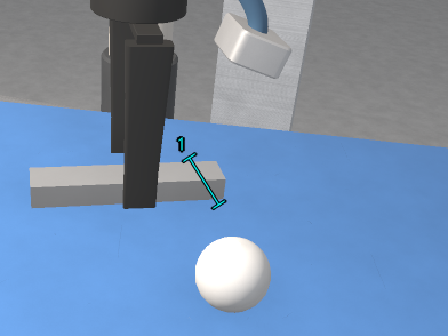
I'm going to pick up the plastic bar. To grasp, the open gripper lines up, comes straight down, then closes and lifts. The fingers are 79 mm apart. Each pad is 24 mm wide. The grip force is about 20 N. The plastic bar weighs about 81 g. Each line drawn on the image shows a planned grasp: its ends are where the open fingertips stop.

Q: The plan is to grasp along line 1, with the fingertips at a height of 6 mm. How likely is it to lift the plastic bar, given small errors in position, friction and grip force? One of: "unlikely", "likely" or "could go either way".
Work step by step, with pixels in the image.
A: Open fingertips: [189, 157] and [218, 204]
Way in: clear.
The fingers overlap it by 13 mm from their tips.
Width at the pads: 31 mm
Once gripped, the pads press on it head-on.
Weight: about 81 g
Center of mass: [127, 183], 67 mm horizontally from the middle of where it's gripped
The pads can hold that.
Answer: likely
